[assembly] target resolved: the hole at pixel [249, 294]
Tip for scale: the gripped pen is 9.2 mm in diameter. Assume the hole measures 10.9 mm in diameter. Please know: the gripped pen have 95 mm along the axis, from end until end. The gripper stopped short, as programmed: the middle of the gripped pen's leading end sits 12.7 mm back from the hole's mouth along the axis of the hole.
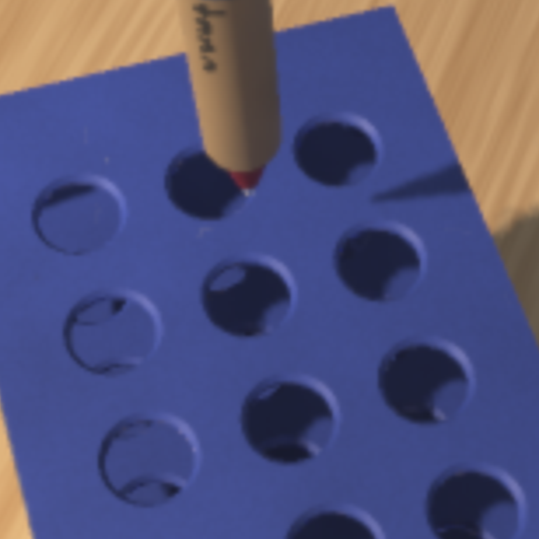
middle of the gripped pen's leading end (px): (250, 193)
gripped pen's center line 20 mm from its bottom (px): (241, 127)
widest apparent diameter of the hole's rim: 84 px
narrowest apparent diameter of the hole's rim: 74 px
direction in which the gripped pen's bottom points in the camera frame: [-0.01, 0.37, 0.93]
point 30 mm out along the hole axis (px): (250, 172)
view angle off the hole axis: 27°
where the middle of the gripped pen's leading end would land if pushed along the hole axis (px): (249, 242)
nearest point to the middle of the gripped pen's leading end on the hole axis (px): (249, 246)
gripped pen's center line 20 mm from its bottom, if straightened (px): (251, 103)
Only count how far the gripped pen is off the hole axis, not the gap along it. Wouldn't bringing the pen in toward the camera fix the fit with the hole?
Yes
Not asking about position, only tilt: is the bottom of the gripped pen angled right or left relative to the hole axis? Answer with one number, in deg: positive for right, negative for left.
3
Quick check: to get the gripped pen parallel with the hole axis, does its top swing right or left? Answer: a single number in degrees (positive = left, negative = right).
-3
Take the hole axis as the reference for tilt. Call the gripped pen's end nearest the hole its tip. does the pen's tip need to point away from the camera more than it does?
no
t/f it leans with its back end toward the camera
true
